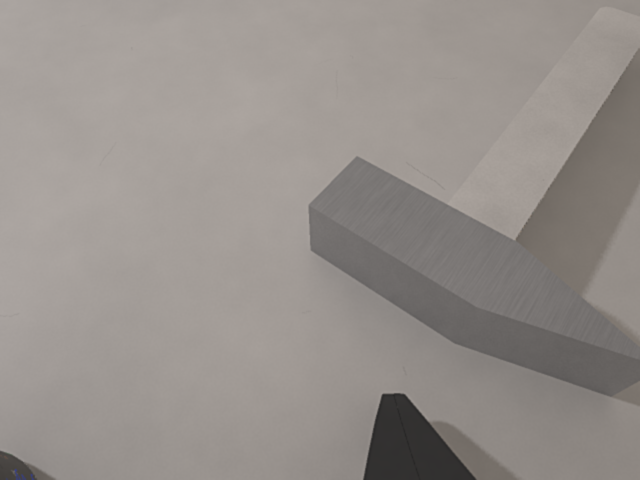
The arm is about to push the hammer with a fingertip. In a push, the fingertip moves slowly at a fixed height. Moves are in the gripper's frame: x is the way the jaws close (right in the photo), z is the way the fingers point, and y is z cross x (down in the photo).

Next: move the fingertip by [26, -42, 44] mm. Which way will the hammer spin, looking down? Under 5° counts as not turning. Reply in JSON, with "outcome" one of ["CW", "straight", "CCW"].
{"outcome": "straight"}
